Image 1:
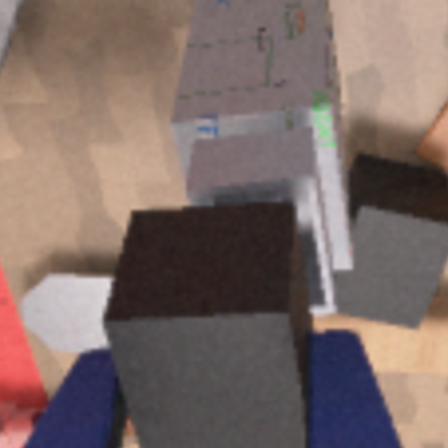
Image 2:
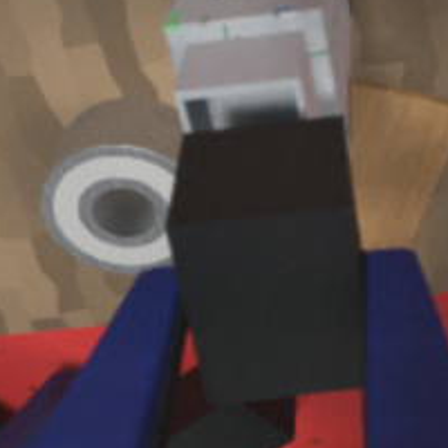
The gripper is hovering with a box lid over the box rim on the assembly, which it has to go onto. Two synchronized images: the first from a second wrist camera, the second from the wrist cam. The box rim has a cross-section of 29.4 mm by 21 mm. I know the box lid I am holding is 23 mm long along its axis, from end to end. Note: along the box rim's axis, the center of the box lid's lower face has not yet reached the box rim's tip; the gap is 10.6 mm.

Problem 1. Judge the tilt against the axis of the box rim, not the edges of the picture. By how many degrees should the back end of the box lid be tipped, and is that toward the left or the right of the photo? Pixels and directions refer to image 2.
2°, toward the left.
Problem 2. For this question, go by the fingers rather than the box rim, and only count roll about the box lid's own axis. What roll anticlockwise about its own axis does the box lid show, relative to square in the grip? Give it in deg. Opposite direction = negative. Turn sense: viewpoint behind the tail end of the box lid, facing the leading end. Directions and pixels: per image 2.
0
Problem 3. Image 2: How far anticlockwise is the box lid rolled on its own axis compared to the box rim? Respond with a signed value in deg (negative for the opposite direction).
-1
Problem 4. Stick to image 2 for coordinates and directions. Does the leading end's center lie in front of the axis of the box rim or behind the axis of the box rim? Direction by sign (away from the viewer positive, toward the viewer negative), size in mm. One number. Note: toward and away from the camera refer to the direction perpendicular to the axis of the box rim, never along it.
1.6
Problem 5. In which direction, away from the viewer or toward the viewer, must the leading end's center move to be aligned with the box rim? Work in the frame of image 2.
Toward
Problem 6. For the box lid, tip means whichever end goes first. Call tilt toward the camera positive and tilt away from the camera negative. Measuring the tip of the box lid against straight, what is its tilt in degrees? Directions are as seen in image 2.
-4°
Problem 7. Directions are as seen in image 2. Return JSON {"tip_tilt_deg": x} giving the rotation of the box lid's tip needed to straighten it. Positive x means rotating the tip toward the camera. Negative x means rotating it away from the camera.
{"tip_tilt_deg": 4}
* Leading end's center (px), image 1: (229, 285)
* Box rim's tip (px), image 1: (263, 253)
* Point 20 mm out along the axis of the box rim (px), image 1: (259, 338)
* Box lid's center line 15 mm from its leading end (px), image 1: (219, 358)
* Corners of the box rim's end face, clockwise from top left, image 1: (185, 190), (313, 175), (335, 313), (217, 325)
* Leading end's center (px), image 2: (278, 209)
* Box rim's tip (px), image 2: (252, 156)
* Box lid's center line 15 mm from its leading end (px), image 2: (276, 272)
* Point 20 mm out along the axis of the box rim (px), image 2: (241, 238)
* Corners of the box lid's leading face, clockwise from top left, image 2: (183, 131), (343, 113), (366, 280), (220, 296)
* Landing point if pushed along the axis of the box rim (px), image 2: (282, 167)
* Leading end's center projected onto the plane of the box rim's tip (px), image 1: (232, 242)
